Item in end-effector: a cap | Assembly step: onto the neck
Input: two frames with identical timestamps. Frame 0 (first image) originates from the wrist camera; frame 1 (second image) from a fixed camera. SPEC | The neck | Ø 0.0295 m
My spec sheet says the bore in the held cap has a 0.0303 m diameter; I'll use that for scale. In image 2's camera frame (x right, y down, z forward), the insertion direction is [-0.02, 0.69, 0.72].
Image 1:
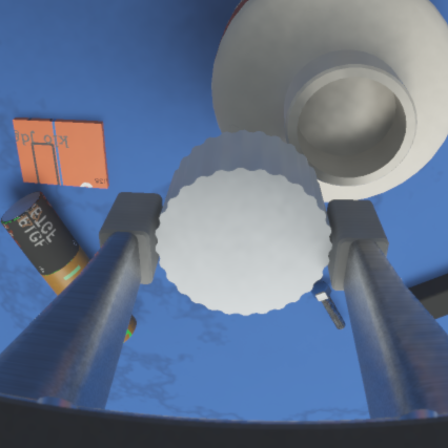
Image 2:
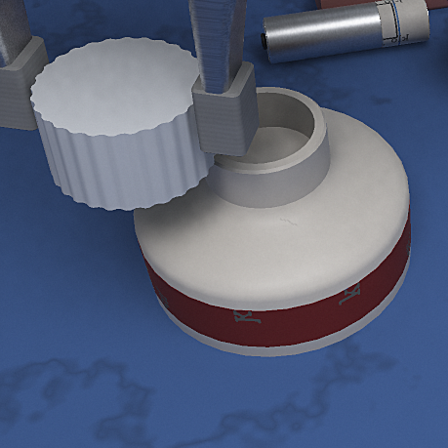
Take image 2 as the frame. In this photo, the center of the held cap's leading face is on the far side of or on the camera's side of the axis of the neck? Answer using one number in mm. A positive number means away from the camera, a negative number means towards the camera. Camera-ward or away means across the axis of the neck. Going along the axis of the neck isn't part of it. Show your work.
Image 2: leading end at (134, 156), neck at (261, 126)
Image 1: leading end at (245, 201), neck at (352, 129)
Let g be the gap along the axis, d the offset away from image 2's camera, and s the offset to the right in image 2
s ≈ -27.9 mm
In image 2 it looks -2.3 mm out along the axis: 0.75 g + 0.66 d + 0.05 s = -2.3
In image 1 it looks 7.6 mm out along the axis: 0.44 g - 0.9 d - 0.04 s = 7.6
Solving: g = 3.6 mm, d = -5.4 mm
Final answer: -5.4
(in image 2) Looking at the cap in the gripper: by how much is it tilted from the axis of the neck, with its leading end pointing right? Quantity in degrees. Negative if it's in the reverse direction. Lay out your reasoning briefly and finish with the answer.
Leading end at (134, 156)
10 mm back along its center line: (127, 119)
If it were straight, that would be at (124, 122)
The difference has a component of 3.1 px right
At about 5.03 px/mm, that's 3.1 / 5.03 = 0.6 mm
Its tail end leans asin(0.6 / 10) = 3° that way, so its leading end points left
Final answer: -3
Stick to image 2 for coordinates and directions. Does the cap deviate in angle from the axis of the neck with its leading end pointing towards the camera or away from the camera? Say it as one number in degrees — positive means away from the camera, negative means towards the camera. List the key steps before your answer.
If it were straight, the cap would be seen about 48° from end-on
It's seen about 51° from end-on
Its tail end leans 51 - 48 = 3° away from the camera, so its leading end points towards the camera
Final answer: -3
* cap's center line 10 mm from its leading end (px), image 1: (244, 224)
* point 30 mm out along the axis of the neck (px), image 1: (376, 205)
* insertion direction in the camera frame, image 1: [0.06, -0.46, 0.89]
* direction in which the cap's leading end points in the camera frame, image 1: [0.03, -0.39, 0.92]
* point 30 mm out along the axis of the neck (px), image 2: (242, 18)
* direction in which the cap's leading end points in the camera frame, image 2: [-0.06, 0.74, 0.67]
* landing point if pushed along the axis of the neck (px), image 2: (138, 169)
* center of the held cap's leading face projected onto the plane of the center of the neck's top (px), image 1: (245, 192)
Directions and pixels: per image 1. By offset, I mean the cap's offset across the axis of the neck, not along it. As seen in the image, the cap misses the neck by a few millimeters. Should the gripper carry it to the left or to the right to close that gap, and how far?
To the right, 25.0 mm
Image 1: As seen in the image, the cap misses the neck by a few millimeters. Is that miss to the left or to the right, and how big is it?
To the left, 25.0 mm
